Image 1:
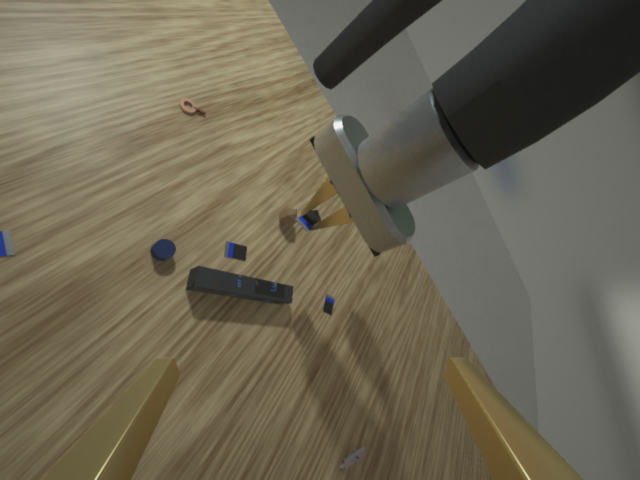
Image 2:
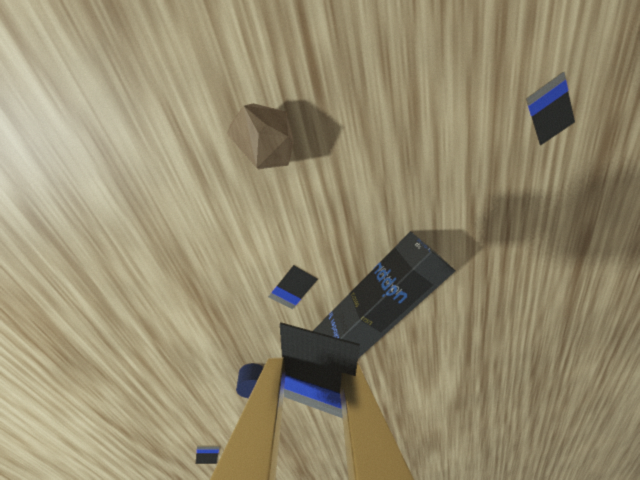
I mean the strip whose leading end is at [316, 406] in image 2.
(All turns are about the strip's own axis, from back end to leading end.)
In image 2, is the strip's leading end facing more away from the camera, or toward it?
away

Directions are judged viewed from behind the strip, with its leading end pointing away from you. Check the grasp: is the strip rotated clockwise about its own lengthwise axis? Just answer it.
yes

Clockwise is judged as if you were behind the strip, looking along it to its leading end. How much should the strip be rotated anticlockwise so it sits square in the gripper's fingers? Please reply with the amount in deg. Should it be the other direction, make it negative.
+19.5

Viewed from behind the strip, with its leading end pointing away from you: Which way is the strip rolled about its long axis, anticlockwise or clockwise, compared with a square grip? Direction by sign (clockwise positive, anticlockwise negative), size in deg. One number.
+19.5

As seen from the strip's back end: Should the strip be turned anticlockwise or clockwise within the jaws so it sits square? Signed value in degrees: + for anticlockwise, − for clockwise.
+19.5
